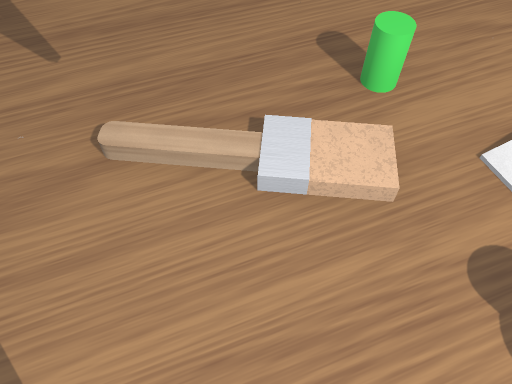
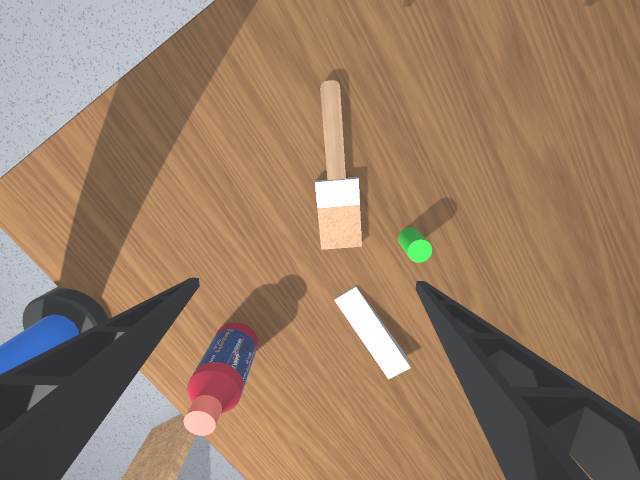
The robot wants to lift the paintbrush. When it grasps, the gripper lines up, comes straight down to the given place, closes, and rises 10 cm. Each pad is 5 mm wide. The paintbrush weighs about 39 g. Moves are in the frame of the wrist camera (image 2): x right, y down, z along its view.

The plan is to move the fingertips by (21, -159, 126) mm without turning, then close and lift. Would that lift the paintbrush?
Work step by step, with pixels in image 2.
Open fingertips: (276, 90) and (396, 90)
Their height above the table: 7 mm
Way in: clear.
The fingers overlap it by 5 mm from their tips.
Width at the pads: 17 mm
Once gripped, the pads press on it head-on.
Weight: about 39 g
Center of mass: (336, 184), 85 mm horizontally from the middle of where it's gripped
The pads can hold that.
Answer: Yes.
